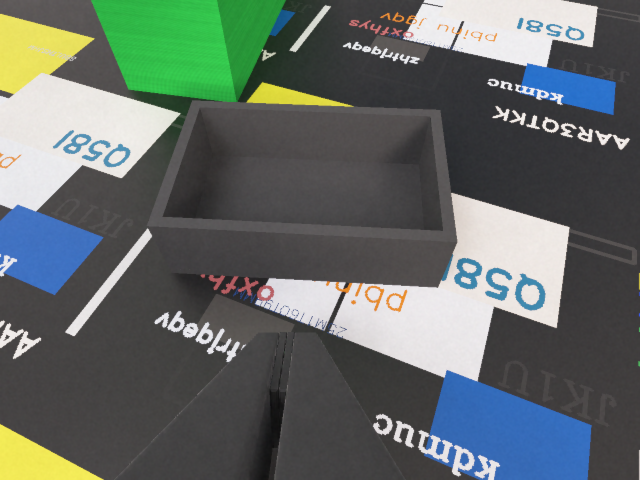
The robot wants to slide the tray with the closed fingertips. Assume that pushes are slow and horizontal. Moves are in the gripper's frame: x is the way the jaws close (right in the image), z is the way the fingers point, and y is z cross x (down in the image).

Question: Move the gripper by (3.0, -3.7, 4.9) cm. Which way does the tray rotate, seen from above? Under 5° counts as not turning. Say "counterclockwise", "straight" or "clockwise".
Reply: counterclockwise

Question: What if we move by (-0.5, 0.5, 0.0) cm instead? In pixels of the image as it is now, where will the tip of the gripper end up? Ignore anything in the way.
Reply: (271, 371)

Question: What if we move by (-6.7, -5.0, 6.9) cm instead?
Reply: (127, 149)
